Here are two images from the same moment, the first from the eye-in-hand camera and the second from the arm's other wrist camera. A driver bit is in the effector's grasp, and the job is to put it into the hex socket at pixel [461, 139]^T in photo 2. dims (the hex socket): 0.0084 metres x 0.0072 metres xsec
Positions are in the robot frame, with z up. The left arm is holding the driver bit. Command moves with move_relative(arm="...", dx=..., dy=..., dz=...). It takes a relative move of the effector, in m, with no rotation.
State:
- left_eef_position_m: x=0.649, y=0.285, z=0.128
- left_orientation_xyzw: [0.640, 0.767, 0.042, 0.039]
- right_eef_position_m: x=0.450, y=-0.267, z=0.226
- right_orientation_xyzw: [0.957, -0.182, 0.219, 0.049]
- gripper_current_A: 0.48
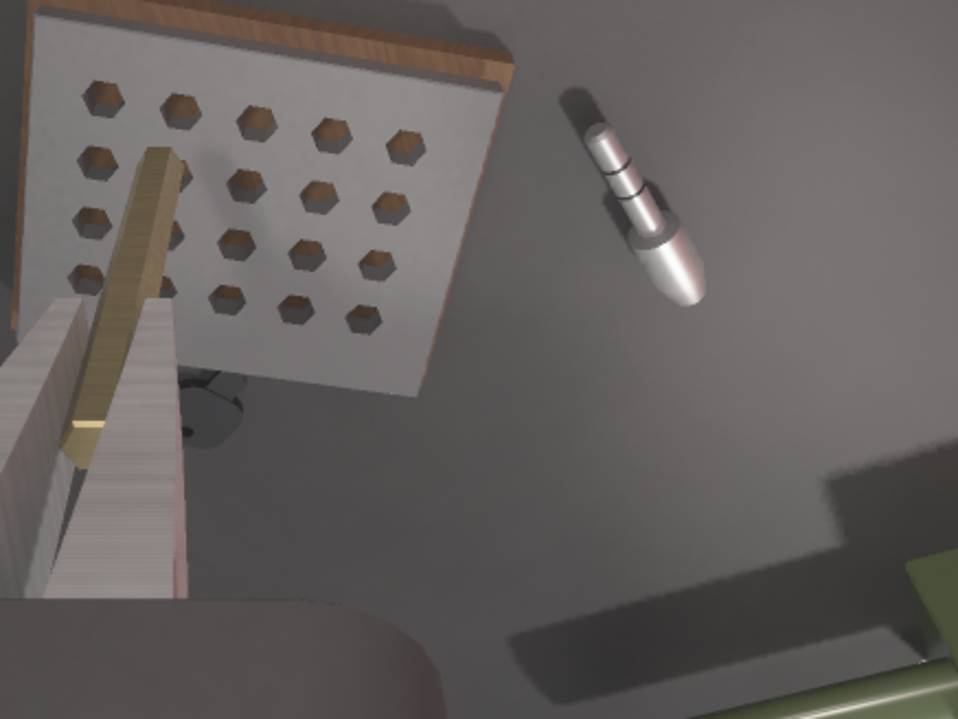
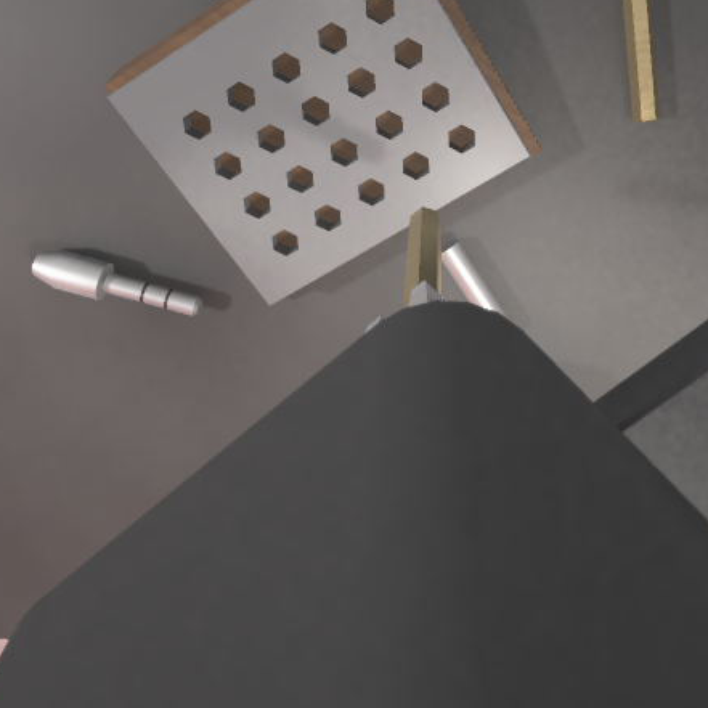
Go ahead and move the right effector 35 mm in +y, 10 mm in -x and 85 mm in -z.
move_relative(arm="right", dx=-0.010, dy=0.035, dz=-0.085)
